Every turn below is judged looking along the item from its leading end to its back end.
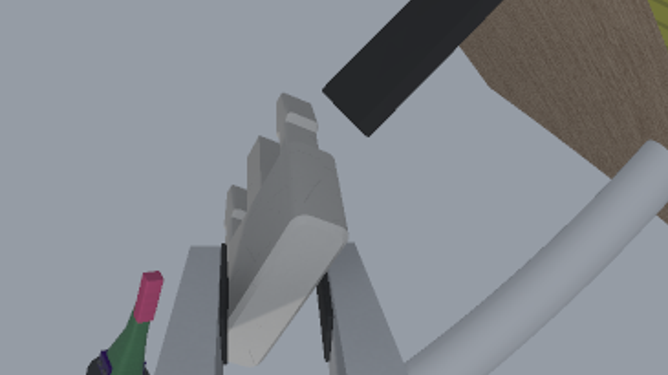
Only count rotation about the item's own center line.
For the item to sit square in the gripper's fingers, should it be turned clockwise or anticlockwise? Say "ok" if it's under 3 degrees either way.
Clockwise
